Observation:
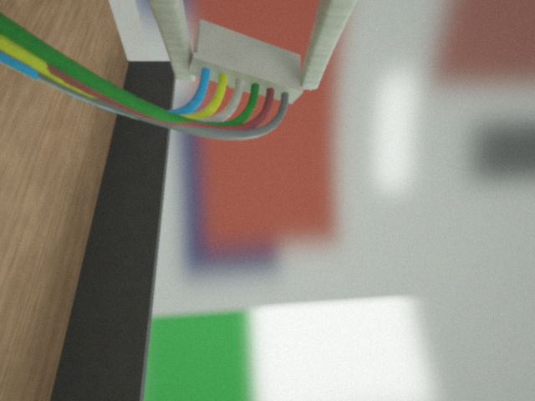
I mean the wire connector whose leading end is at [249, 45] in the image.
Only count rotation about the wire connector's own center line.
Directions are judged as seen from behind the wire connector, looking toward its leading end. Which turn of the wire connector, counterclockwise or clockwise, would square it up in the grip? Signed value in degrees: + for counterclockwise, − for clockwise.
+19.7
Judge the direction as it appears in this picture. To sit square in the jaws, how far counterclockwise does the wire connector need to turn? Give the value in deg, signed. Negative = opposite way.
+19.7
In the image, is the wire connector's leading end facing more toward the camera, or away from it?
away
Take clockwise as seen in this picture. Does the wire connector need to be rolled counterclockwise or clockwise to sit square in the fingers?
counterclockwise
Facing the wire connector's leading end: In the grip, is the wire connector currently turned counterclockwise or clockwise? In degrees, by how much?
19.7° counterclockwise
